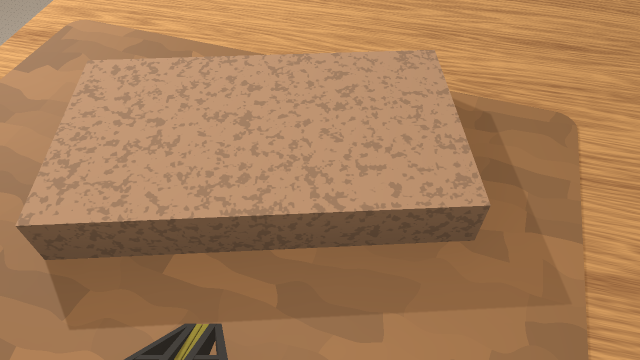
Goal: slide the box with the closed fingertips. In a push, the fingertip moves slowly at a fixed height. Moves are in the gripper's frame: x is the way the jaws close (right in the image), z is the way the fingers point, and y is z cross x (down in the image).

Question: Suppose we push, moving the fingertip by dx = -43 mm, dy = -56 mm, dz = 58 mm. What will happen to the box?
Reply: It slides, and turns clockwise by about 30° (seen from above).
